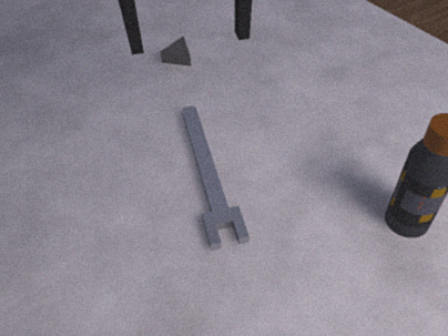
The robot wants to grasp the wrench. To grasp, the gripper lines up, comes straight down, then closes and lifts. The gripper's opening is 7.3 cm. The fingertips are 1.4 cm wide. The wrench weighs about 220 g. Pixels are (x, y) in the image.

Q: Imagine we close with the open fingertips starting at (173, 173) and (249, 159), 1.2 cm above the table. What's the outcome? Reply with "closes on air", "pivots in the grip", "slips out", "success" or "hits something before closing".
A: closes on air
